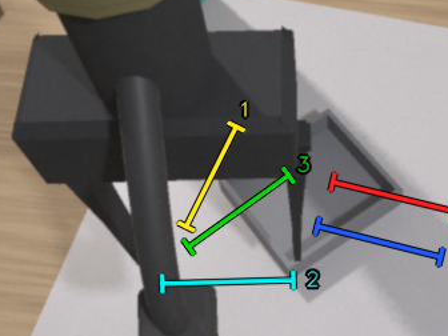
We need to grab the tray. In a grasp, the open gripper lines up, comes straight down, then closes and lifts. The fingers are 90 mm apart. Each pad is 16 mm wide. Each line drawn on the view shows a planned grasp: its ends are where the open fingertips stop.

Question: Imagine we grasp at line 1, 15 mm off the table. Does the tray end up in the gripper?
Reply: No
